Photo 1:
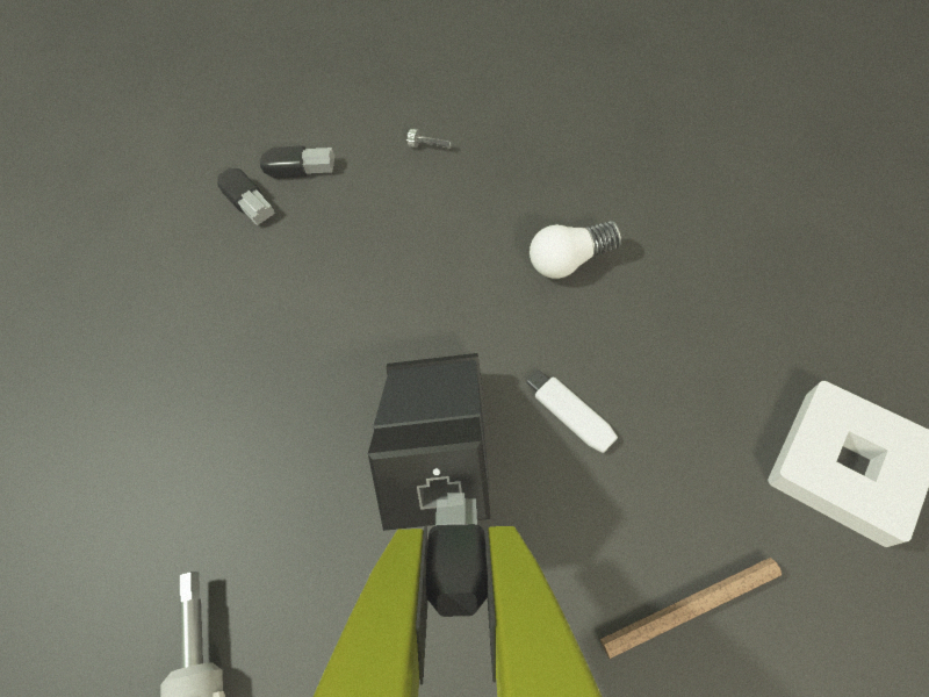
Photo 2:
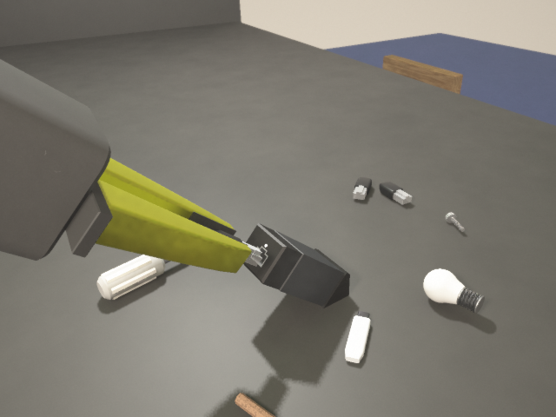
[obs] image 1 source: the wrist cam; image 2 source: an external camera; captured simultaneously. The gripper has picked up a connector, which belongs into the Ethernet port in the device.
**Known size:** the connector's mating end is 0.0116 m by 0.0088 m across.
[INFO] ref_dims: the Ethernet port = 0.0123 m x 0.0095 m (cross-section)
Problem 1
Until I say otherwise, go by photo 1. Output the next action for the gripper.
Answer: Turn the connector 5° counterclockwise, as seen from its back end. Shift the connector 0.0051 m left and 0.0007 m away from the camera. Then push it straight in.
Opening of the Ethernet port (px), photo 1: (440, 495)
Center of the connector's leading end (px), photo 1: (456, 508)
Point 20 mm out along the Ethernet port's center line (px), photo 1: (438, 536)
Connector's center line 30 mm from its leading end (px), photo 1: (456, 578)
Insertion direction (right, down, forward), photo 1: [-0.01, -0.34, 0.94]
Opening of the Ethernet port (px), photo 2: (259, 256)
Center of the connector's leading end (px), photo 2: (255, 257)
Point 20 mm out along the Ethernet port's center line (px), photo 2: (237, 247)
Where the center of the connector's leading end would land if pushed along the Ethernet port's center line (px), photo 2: (263, 260)
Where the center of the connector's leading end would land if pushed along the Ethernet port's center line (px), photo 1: (456, 493)
